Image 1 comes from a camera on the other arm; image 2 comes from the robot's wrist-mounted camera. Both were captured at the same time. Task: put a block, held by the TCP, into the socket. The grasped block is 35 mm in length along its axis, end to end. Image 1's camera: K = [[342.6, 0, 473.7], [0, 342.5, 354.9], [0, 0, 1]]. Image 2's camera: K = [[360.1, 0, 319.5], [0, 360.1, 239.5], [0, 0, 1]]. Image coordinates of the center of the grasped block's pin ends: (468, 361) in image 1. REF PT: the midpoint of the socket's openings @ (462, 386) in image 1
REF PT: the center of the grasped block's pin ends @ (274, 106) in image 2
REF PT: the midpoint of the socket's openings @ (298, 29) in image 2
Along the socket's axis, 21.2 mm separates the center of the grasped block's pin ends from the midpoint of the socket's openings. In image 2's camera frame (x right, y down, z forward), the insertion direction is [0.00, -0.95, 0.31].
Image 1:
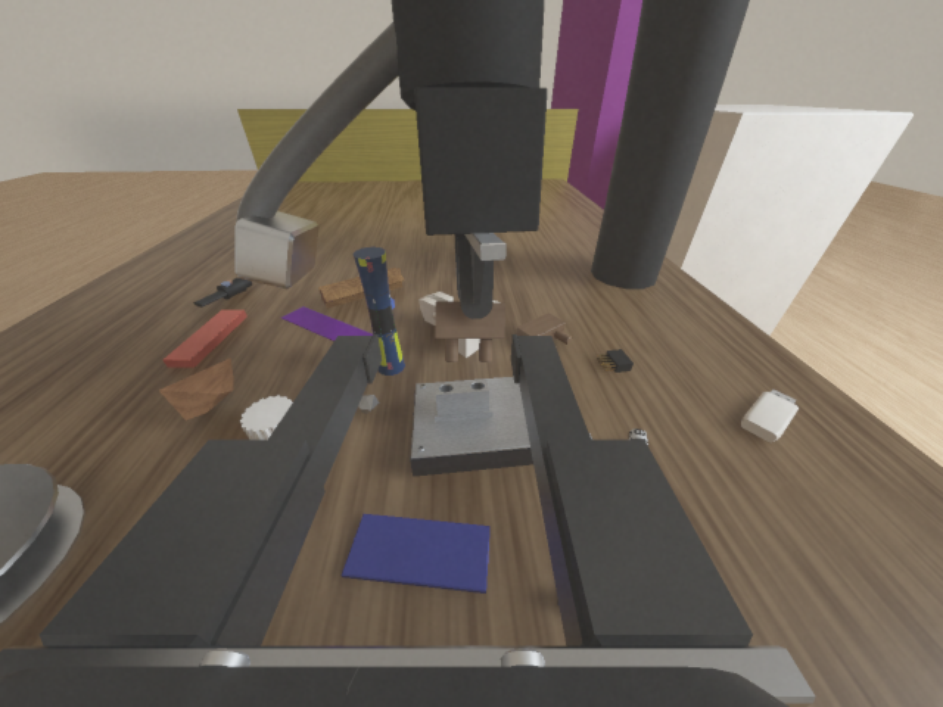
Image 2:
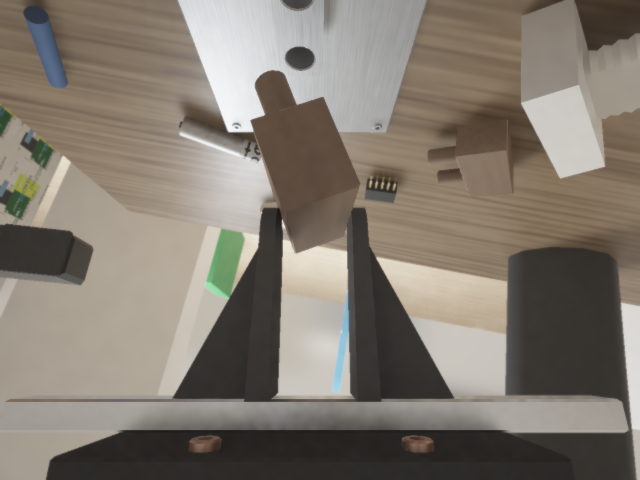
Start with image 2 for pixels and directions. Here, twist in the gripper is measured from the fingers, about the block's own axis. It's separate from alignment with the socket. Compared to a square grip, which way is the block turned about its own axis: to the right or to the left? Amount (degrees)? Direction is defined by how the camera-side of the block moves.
Right, 1°
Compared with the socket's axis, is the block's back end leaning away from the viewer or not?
Yes
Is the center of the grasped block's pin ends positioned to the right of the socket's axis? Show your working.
Leading end at (274, 106), socket at (298, 29)
Gap along the axis ≈ 21.2 mm
Pushed straight in, it lands at (277, 42)
Its miss has a component of 21.0 px to the left
Scale that way ≈ 3.71 px/mm
Offset = 21.0 / 3.71 = 5.7 mm
Answer: No
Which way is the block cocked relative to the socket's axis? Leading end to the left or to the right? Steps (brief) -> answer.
Leading end at (274, 106)
30 mm back along its center line: (314, 209)
If it were straight, that would be at (269, 213)
The difference has a component of 45.1 px to the right
At about 4.24 px/mm, that's 45.1 / 4.24 = 10.6 mm
Its back end leans asin(10.6 / 30) = 21° that way, so its leading end points to the left
Answer: Left
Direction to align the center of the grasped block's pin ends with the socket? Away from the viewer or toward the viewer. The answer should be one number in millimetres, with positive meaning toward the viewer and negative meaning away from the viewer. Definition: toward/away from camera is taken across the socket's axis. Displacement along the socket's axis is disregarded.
4.7
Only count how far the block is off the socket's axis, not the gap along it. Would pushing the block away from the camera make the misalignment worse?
Yes
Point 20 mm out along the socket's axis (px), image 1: (460, 359)
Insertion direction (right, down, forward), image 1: [0.02, 0.88, 0.47]
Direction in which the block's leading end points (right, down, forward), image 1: [-0.02, 0.99, 0.13]
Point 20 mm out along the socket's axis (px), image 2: (297, 91)
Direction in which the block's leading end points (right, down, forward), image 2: [-0.35, -0.91, 0.22]
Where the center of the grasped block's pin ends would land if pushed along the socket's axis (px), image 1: (469, 391)
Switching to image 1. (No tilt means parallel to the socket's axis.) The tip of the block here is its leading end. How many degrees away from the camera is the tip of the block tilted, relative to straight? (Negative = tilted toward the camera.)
-21°
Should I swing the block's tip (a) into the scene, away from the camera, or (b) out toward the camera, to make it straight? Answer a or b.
a
